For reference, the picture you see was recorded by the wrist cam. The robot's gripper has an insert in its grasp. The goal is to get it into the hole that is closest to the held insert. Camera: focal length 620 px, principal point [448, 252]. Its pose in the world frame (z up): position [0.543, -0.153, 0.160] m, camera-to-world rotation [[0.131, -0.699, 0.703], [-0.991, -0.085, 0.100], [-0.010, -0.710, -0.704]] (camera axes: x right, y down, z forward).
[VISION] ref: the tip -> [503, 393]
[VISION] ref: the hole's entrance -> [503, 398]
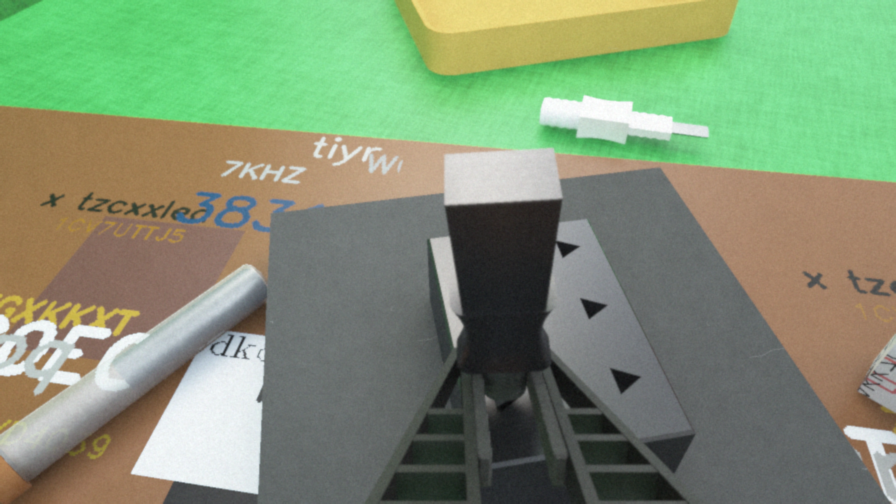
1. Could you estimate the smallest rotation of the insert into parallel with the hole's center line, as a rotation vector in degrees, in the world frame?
[3, 4, 0]
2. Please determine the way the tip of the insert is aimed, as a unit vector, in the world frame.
[0.08, -0.05, -1.00]
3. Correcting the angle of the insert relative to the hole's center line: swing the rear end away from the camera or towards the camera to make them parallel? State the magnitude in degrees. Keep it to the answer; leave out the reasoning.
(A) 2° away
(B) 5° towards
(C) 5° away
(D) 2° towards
C
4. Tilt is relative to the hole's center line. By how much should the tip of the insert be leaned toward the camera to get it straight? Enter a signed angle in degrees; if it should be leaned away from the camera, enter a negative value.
5°
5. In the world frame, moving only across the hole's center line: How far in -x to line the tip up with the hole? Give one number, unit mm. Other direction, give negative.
0.1
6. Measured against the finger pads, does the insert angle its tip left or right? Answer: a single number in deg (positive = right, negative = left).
4
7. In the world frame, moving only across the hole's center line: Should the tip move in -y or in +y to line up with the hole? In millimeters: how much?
0.0 mm
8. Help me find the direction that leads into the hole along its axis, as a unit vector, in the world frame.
[0.00, 0.00, -1.00]
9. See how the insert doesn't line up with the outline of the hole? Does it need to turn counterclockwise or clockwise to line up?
counterclockwise
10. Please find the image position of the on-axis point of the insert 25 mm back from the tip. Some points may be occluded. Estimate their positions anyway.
[502, 325]
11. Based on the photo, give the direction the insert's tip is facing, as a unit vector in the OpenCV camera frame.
[0.07, 0.66, 0.75]
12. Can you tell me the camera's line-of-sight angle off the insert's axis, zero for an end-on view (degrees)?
28
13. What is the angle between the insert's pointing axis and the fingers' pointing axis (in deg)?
57
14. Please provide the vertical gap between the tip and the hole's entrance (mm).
1.7
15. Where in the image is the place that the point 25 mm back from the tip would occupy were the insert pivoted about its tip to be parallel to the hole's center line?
[511, 317]
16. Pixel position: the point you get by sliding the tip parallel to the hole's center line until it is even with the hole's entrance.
[503, 398]
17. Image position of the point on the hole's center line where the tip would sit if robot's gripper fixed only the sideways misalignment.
[503, 394]
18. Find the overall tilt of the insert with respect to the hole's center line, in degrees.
5
